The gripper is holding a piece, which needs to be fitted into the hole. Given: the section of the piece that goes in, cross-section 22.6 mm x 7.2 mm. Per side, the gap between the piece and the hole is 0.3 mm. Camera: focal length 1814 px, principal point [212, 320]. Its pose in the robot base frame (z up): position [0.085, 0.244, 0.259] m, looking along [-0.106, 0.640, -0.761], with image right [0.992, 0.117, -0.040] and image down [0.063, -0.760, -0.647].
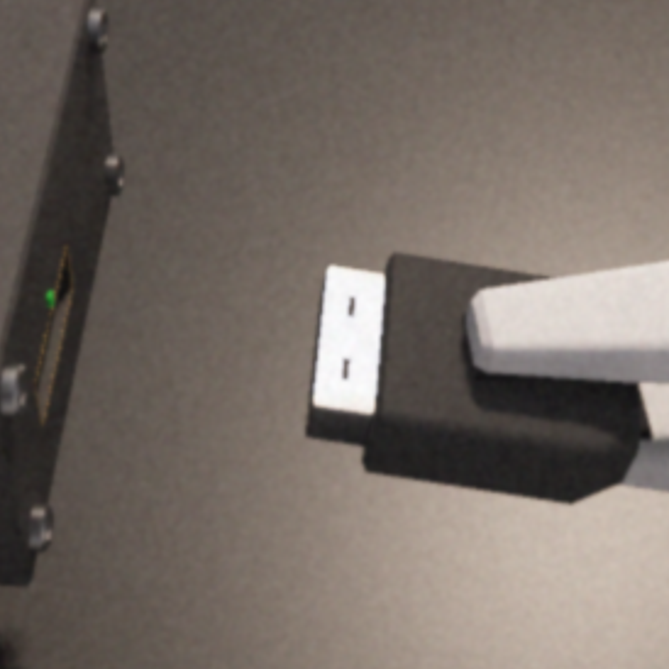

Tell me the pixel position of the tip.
[316, 350]

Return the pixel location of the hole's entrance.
[54, 333]

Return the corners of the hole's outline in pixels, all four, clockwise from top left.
[66, 247], [72, 286], [42, 423], [35, 385]

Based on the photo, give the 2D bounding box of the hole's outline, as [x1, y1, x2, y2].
[35, 247, 72, 423]

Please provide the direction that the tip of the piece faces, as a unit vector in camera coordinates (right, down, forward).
[-0.99, -0.16, 0.00]

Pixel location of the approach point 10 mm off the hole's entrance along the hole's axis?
[131, 338]

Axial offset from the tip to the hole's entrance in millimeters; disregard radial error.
33.7 mm

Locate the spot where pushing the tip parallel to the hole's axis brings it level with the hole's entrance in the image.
[54, 333]

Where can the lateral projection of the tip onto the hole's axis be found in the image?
[316, 350]

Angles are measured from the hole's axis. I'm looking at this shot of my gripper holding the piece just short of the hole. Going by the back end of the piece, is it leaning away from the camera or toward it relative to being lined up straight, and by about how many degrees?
Away from the camera, 6.2°

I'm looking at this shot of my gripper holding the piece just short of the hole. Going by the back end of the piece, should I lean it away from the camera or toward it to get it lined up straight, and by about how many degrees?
Toward the camera, 6.2°

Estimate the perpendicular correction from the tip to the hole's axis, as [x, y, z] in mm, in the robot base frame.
[0.0, 0.0, 0.0]

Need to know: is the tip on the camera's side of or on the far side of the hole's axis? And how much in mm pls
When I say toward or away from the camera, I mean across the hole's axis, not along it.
0.0 mm

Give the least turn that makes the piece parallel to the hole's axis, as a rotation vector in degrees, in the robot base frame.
[0, -8, 0]

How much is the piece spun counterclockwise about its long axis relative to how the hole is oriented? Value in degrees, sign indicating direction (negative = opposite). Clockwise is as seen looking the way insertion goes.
+1.7

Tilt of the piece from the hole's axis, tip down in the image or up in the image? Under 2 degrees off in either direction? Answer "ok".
up

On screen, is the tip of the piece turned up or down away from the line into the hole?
up

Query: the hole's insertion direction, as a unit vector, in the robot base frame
[-1.00, 0.00, 0.00]
